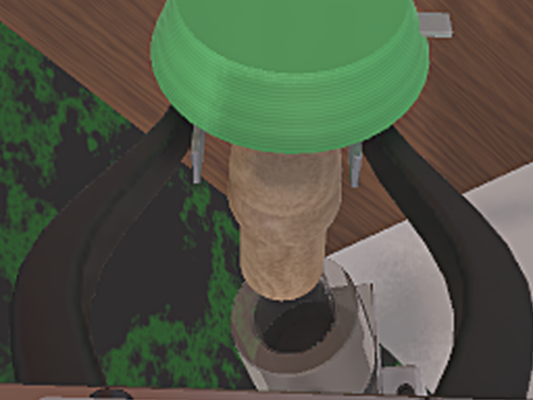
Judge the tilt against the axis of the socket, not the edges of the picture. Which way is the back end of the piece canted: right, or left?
It's canted right.
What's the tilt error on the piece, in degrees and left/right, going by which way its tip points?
13.3° left
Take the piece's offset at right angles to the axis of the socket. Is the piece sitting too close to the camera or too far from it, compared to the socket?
Too far
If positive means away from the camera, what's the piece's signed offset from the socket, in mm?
+5.2 mm
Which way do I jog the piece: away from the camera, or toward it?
toward
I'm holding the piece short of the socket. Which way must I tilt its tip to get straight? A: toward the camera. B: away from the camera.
A
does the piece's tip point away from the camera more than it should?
yes
